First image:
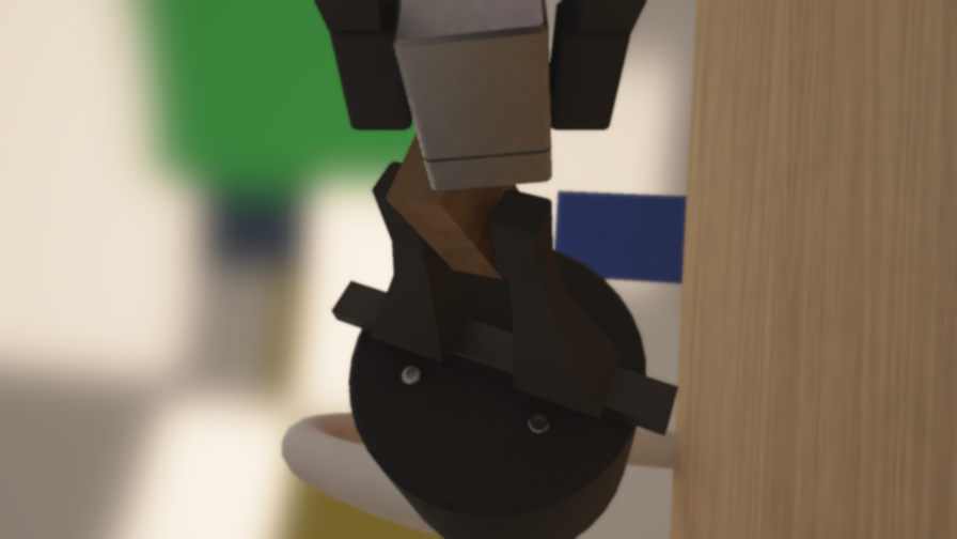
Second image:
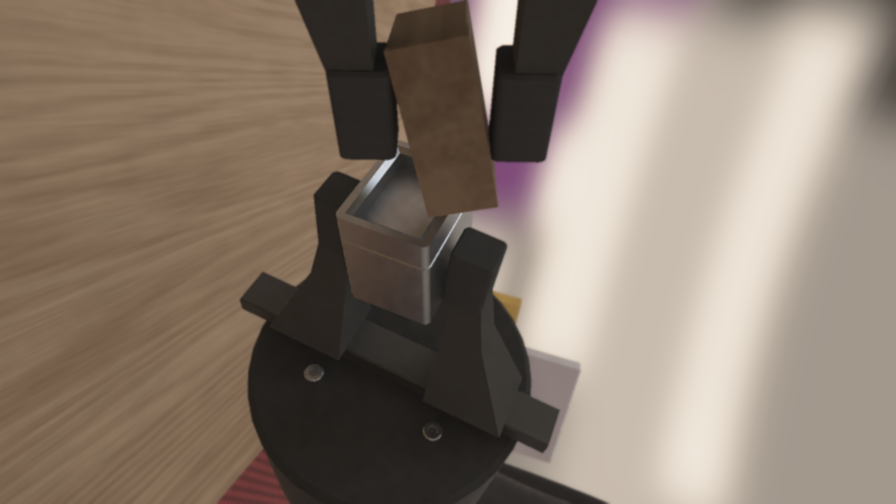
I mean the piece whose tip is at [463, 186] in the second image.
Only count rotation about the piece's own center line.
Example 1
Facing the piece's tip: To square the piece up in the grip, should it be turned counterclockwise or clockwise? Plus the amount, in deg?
Clockwise, 1 deg
